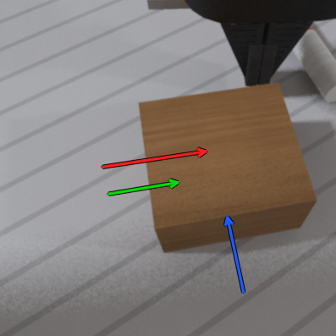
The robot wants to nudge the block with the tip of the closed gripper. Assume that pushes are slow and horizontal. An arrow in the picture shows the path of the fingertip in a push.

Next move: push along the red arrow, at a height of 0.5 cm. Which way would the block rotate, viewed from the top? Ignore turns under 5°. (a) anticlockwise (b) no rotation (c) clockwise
c
